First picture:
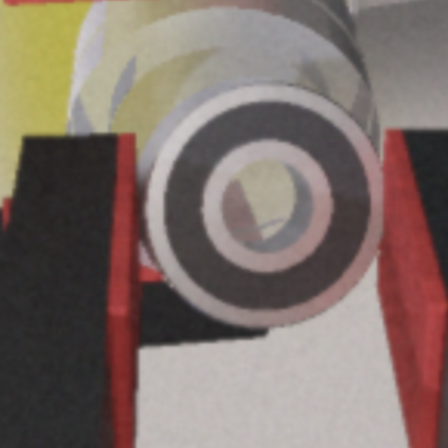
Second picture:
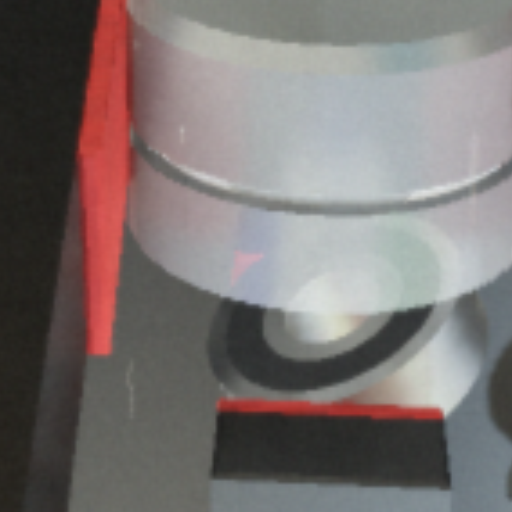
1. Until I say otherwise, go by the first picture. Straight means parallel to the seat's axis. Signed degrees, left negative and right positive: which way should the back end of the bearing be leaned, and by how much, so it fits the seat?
-12°
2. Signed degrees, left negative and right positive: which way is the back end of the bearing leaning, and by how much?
+12°
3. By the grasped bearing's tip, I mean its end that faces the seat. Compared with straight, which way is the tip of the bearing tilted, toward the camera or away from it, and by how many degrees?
Away from the camera, 23°
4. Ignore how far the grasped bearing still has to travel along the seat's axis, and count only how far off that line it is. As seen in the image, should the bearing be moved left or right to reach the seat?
Left
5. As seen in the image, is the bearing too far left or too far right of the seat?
Too far right
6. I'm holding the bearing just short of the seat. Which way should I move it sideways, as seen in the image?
Left.
